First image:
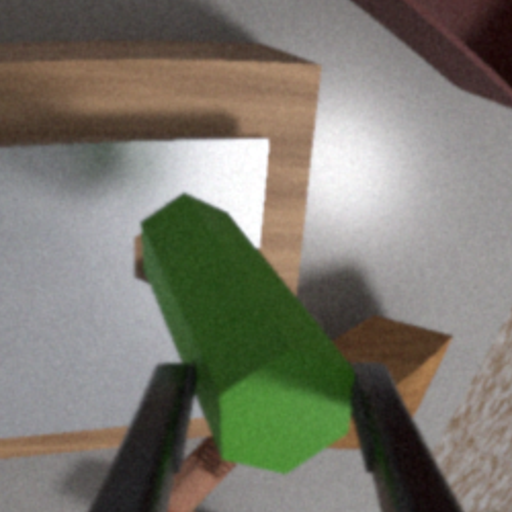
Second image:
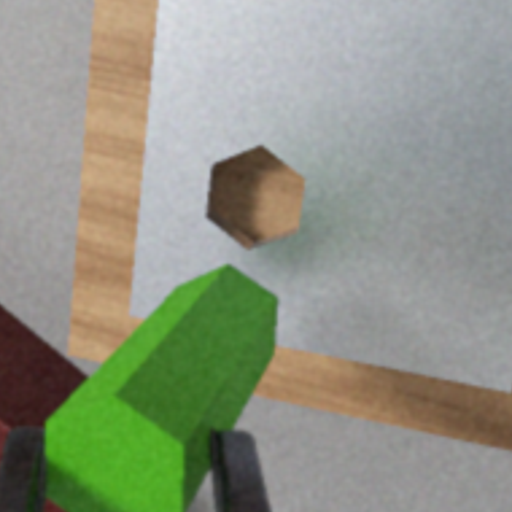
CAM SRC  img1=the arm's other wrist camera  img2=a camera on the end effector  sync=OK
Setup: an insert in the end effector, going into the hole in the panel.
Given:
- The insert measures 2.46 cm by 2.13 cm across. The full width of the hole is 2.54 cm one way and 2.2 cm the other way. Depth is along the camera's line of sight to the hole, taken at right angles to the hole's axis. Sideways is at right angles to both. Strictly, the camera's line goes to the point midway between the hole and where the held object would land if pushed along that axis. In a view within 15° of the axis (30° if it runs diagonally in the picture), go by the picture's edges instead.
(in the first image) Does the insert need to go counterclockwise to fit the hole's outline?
No
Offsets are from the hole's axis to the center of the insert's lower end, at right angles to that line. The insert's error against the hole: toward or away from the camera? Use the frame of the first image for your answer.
Toward
